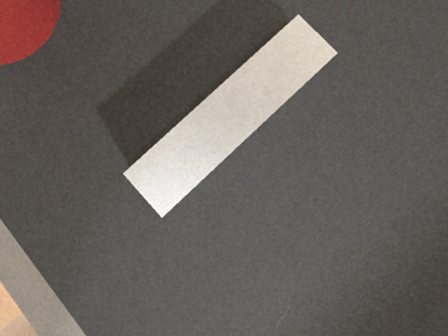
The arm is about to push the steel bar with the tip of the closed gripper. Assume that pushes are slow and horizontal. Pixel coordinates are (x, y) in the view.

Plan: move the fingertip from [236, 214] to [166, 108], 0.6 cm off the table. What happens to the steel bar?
It slides, and turns clockwise by about 45° (seen from above).
